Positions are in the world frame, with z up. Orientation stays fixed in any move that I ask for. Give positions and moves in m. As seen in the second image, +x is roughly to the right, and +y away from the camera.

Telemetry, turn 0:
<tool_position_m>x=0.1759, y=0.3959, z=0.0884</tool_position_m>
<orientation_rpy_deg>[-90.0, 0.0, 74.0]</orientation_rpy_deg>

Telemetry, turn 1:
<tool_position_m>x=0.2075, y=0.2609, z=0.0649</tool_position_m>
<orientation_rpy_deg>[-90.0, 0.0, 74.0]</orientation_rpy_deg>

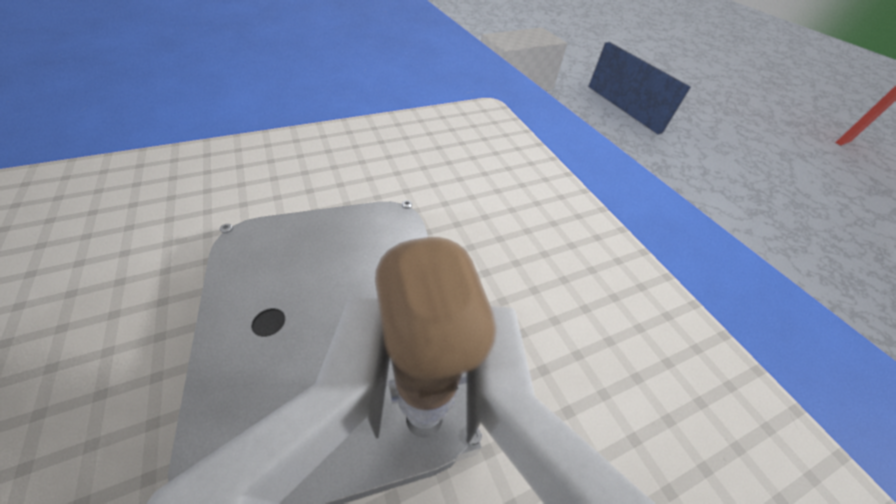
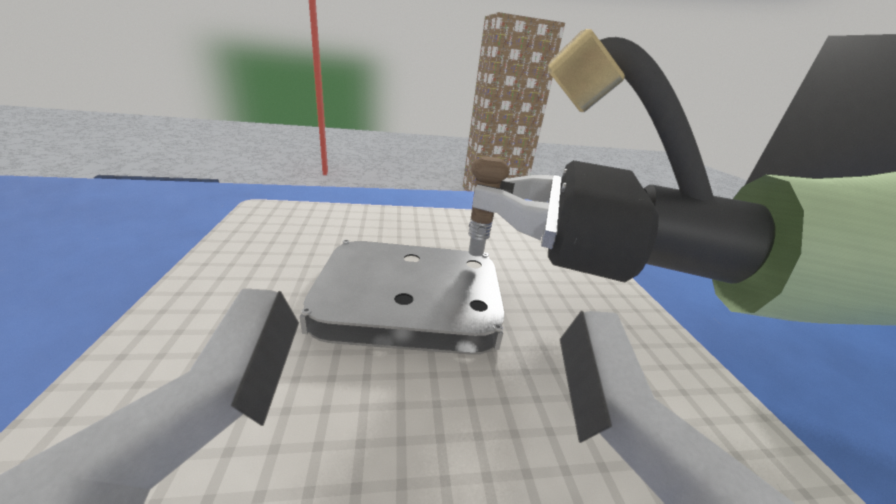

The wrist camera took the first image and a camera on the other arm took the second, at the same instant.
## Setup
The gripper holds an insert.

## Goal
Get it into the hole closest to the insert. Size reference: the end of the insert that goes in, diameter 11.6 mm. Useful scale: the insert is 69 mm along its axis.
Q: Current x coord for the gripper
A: 0.2075 m
